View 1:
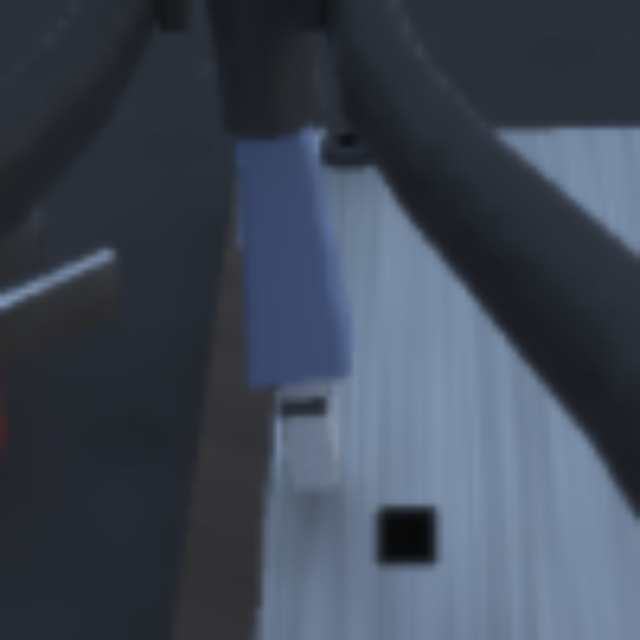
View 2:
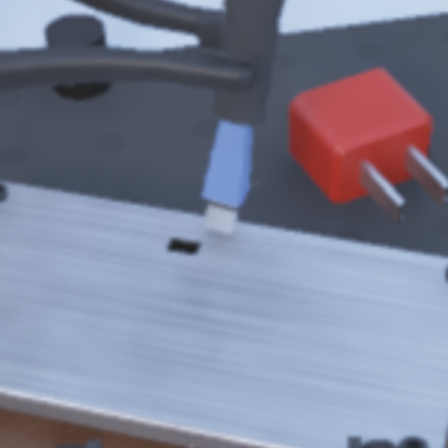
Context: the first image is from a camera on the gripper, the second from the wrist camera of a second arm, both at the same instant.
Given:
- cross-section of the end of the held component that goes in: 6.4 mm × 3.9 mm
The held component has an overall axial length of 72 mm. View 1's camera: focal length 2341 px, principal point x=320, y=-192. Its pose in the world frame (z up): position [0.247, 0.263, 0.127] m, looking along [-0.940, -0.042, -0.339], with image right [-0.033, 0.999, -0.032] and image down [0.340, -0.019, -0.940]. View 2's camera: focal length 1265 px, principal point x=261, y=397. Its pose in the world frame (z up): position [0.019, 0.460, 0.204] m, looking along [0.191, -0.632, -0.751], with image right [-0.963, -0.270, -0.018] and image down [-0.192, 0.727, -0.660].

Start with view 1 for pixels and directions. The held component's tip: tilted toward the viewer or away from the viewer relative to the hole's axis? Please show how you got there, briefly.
If it were straight, the held component would be seen about 54° from end-on
It's seen about 63° from end-on
Its back end leans 63 - 54 = 9° away from the viewer, so its tip points toward the viewer
So: Toward
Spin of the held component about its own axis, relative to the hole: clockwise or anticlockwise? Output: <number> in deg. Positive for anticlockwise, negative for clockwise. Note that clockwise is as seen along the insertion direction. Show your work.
Across its tip, its midline runs from x=290, y=472 to x=339, y=469
Matched to the hole, that would run from x=290, y=472 to x=339, y=469
So it's rolled about 0°
So: 0
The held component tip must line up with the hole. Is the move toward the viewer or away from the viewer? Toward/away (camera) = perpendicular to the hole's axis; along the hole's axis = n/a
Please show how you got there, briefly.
View 1: tip at x=315, y=471, hole at x=406, y=535
View 2: tip at x=220, y=225, hole at x=183, y=246
Let g be the gap along the axis, d the offset away from view 1's camera, and s the offset to the right in view 1
s ≈ -7.0 mm
In view 1 it looks 5.0 mm out along the axis: 0.8 g + 0.6 d + 0.01 s = 5.0
In view 2 it looks 8.7 mm across the axis (right is positive): 0.94 d - 0.33 s = 8.7
Solving: g = 1.2 mm, d = 6.8 mm
So: Toward
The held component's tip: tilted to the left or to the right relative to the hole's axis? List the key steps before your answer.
Tip at x=315, y=471
30 mm back along its center line: x=272, y=112
If it were straight, that would be at x=301, y=133
The difference has a component of 29.8 px to the left
At about 13.16 px/mm, that's 29.8 / 13.16 = 2.3 mm
Its back end leans asin(2.3 / 30) = 4° that way, so its tip points to the right
So: Right
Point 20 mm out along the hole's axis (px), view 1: x=401, y=309
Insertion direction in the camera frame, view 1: [0.03, 0.94, 0.34]
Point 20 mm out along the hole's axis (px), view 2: x=177, y=175
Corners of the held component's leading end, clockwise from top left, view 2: x=209, y=217, x=236, y=224, x=231, y=234, x=204, y=226
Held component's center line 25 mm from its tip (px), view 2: x=234, y=133
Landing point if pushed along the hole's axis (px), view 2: x=220, y=230
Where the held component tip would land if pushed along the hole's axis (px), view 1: x=315, y=484
